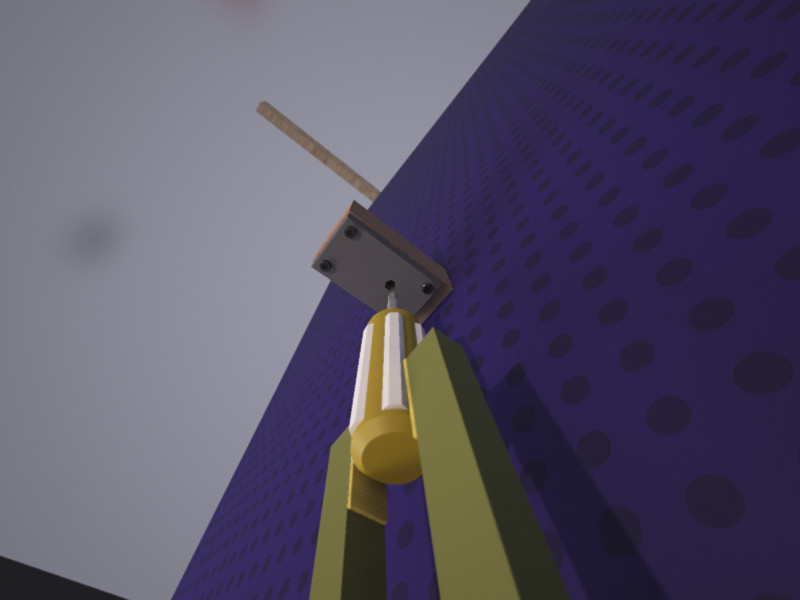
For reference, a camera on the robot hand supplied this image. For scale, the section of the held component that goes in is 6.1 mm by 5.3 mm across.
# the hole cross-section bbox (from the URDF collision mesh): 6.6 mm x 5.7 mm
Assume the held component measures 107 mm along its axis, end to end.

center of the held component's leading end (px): (393, 296)
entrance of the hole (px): (390, 285)
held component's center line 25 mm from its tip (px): (394, 317)
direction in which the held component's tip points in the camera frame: [-0.02, -0.38, 0.92]
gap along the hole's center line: 1.26 cm
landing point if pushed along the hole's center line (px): (393, 287)
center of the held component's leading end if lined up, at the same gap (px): (390, 294)
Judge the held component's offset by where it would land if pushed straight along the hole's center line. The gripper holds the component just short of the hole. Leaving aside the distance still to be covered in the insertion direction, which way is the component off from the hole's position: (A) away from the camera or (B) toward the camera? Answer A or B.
A
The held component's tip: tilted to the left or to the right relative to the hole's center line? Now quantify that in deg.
1 degree right
